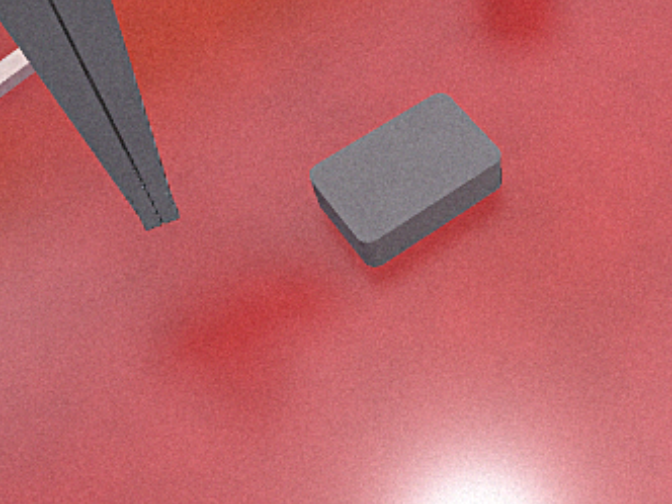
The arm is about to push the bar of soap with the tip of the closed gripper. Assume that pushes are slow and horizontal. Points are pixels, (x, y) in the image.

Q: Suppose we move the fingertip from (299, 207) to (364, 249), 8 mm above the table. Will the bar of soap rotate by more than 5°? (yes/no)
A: yes
